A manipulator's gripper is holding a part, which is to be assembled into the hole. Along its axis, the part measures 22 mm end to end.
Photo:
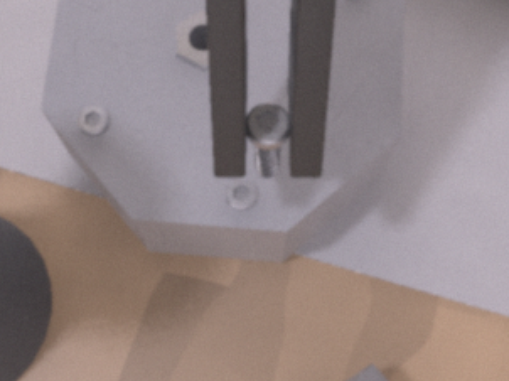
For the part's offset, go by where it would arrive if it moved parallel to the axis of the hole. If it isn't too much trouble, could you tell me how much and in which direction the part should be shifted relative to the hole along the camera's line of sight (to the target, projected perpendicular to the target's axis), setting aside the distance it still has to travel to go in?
27 mm away from the camera

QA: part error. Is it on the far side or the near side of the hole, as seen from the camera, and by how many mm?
Near side, 27 mm

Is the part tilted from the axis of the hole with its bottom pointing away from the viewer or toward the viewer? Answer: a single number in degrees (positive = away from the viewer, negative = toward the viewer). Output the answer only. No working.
0

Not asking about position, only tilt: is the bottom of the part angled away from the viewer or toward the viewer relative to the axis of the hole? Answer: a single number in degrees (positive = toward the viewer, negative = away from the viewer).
0
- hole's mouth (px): [203, 37]
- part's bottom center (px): [266, 167]
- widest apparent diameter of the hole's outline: 29 px
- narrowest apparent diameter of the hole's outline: 26 px
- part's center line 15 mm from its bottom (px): [267, 138]
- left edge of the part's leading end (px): [254, 168]
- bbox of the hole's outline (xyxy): [188, 24, 217, 50]
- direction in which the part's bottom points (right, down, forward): [0.01, 0.31, 0.95]
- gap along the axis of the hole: 8 mm
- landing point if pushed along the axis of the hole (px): [266, 181]
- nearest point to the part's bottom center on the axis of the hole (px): [200, 17]
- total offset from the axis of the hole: 28 mm
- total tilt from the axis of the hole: 0°
